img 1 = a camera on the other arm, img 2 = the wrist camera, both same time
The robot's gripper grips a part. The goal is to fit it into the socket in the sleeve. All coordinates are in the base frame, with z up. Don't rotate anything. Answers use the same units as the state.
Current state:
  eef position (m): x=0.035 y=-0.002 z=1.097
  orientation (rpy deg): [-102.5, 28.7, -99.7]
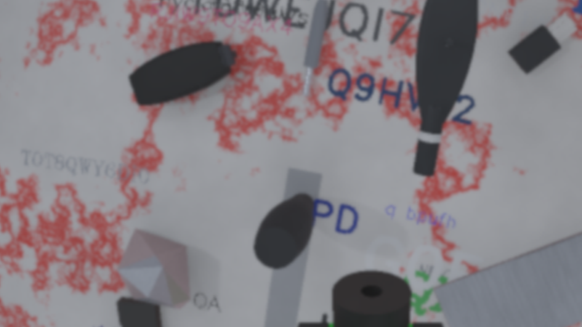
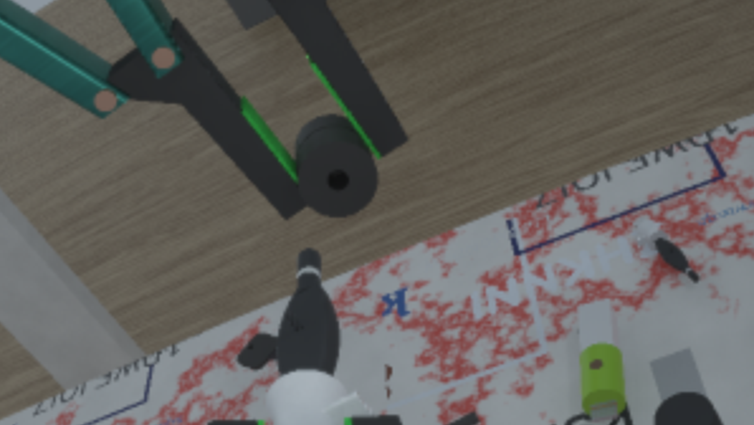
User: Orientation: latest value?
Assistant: [-102.5, 28.7, -99.7]
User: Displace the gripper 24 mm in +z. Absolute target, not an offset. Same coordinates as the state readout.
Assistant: x=0.035 y=-0.002 z=1.121
